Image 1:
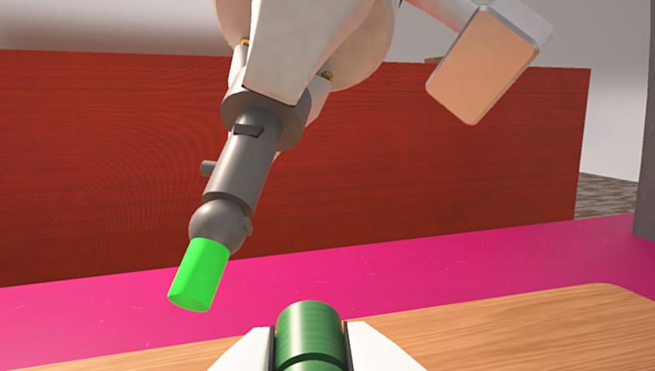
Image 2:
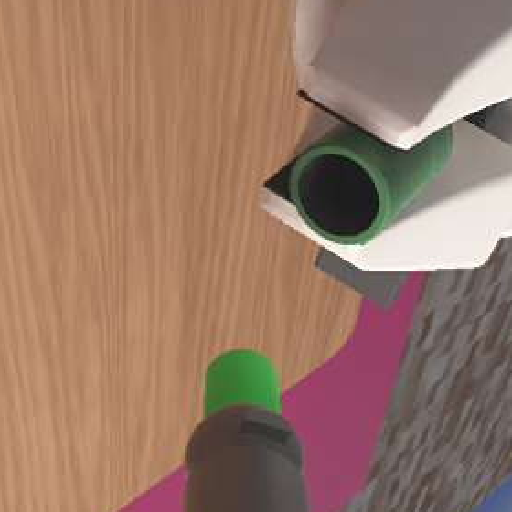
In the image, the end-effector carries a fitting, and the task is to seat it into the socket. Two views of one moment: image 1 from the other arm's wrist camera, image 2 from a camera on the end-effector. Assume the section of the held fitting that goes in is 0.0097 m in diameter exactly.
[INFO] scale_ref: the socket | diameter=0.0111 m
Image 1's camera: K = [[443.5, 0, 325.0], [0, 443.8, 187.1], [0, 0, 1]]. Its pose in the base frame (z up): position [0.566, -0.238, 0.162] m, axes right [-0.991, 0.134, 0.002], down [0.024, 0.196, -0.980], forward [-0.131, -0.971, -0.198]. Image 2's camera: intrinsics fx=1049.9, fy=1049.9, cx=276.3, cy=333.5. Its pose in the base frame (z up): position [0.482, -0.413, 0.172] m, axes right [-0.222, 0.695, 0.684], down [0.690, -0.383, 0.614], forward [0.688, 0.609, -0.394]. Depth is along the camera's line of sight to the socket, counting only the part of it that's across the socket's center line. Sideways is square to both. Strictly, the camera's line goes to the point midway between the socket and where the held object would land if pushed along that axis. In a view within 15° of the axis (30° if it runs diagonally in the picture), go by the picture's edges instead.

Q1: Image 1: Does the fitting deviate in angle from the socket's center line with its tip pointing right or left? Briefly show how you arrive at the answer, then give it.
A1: Tip at [188, 303]
50 mm back along its center line: [254, 140]
If it were straight, that would be at [220, 198]
The difference has a component of 29.5 px right
At about 3.31 px/mm, that's 29.5 / 3.31 = 8.9 mm
Its back end leans asin(8.9 / 50) = 10° that way, so its tip points left
Final answer: Left
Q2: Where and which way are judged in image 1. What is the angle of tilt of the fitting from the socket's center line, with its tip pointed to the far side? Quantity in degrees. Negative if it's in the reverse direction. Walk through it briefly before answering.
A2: Tip at [188, 303]
50 mm back along its center line: [254, 140]
If it were straight, that would be at [220, 198]
The difference has a component of 72.4 px to the near side
At about 2.94 px/mm, that's 72.4 / 2.94 = 24.6 mm
Its back end leans asin(24.6 / 50) = 29° that way, so its tip points to the far side
Final answer: 29
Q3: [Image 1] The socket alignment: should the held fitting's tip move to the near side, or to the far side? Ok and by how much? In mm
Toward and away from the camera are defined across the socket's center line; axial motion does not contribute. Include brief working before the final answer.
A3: Image 1: tip at [188, 303], socket at [309, 324]
Image 2: tip at [241, 378], socket at [337, 196]
Let g be the gap along the axis, d the offset away from image 1's camera, and s the offset to the right in image 1
s ≈ -26.4 mm
In image 1 it looks 6.0 mm out along the axis: 0.69 g - 0.71 d - 0.14 s = 6.0
In image 2 it looks 25.7 mm out along the axis: 0.58 g + 0.43 d - 0.69 s = 25.7
Solving: g = 8.9 mm, d = 5.4 mm
Final answer: 5.4 mm to the near side
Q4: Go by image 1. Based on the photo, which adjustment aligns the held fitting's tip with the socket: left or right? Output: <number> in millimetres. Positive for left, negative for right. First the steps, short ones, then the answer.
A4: Tip at [188, 303], socket at [309, 324]
Gap along the axis ≈ 8.8 mm
Pushed straight in, it lands at [179, 332]
Its miss has a component of 127.8 px left
Scale that way ≈ 4.84 px/mm
Offset = 127.8 / 4.84 = 26.4 mm
Final answer: -26.4
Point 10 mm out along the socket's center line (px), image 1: [307, 293]
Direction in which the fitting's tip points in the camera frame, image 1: [-0.21, 0.79, -0.57]
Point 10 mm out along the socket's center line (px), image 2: [300, 229]
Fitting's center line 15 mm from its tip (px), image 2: [243, 441]
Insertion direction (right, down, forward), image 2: [0.47, -0.49, 0.73]
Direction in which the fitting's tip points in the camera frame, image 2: [-0.05, -0.46, 0.88]
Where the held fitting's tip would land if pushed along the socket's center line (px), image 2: [272, 346]
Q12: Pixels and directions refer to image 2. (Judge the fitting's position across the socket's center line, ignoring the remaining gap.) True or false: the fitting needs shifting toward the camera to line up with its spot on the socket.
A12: True
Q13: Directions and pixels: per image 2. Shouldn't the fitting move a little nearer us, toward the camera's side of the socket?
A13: Yes
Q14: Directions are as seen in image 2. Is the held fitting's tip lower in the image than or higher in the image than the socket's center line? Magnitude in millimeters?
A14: 8.1 mm lower
